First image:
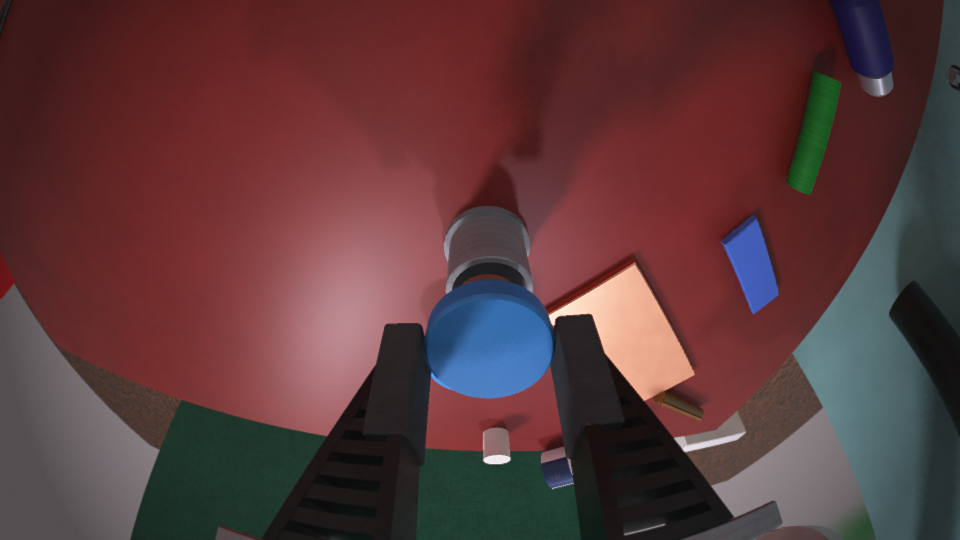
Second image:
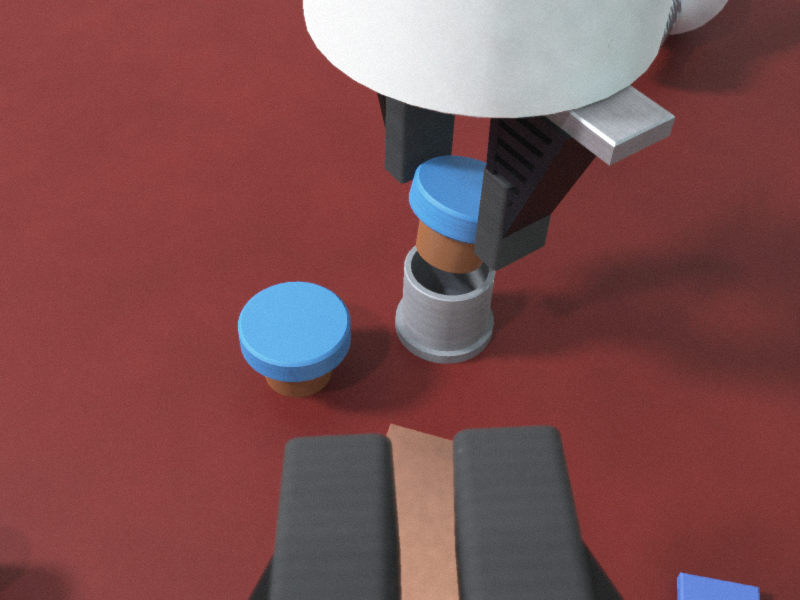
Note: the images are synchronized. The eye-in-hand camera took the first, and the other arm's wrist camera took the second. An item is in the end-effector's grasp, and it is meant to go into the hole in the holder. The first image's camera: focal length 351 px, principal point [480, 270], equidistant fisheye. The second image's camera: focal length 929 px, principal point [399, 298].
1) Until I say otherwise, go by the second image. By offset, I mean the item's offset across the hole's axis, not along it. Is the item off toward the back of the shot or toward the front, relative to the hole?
Toward the back
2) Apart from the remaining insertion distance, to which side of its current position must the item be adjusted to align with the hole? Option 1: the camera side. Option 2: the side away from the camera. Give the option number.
1
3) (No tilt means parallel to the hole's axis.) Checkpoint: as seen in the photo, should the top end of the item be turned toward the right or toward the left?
left
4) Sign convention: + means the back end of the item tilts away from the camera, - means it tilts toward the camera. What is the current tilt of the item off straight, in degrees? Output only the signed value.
+9
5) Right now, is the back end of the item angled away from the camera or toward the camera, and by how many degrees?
Away from the camera, 9 degrees
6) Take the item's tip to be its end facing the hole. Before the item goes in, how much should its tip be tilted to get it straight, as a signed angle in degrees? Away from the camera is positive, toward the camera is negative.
+9°
